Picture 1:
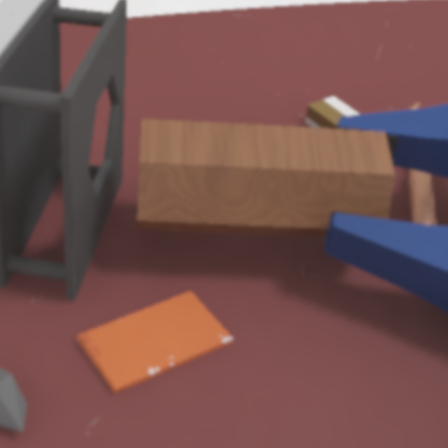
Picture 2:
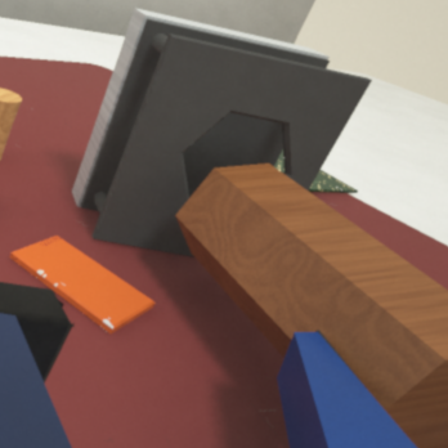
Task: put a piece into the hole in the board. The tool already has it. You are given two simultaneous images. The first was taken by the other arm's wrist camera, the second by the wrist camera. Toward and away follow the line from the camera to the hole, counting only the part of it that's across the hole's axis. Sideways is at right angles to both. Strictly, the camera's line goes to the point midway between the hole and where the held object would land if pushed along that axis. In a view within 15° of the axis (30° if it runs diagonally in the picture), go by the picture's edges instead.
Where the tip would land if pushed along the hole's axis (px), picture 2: (213, 192)
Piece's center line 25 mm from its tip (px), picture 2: (282, 259)

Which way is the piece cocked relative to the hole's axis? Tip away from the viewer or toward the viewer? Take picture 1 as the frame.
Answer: Toward

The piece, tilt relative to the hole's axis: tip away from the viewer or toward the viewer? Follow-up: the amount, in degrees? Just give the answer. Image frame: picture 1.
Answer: 9° toward
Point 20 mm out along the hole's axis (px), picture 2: (267, 194)
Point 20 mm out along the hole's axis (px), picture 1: (170, 144)

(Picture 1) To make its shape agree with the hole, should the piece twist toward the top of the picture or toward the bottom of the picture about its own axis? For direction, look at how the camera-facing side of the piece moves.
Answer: Up
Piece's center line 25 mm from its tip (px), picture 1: (222, 179)

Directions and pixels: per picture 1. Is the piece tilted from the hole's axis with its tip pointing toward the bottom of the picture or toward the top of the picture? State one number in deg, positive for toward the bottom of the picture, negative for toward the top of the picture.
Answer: 6

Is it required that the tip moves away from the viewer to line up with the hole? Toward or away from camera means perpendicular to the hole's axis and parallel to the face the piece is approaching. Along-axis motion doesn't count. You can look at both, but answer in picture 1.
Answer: No

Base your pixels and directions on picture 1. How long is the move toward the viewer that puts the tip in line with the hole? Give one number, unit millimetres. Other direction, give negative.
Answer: 4
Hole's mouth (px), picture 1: (104, 135)
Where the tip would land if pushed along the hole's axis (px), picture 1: (102, 169)
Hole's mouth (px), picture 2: (236, 164)
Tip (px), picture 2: (228, 210)
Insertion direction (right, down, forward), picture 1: [-0.98, -0.15, 0.13]
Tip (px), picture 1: (139, 175)

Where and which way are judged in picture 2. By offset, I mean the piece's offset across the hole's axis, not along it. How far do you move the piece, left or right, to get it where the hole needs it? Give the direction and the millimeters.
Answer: 10 mm right

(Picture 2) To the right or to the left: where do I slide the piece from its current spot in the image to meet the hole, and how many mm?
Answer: To the right, 10 mm
